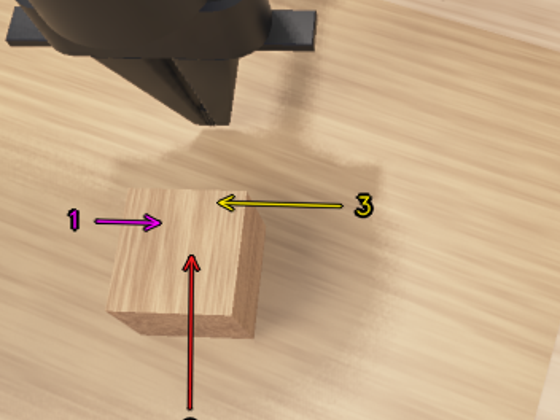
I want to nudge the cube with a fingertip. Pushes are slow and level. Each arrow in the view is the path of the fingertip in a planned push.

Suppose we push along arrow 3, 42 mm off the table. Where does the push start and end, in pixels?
From [340, 206] to [219, 202]

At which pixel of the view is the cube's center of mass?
[192, 265]

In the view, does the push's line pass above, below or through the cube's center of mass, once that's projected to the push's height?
Above it

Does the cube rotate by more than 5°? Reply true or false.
true
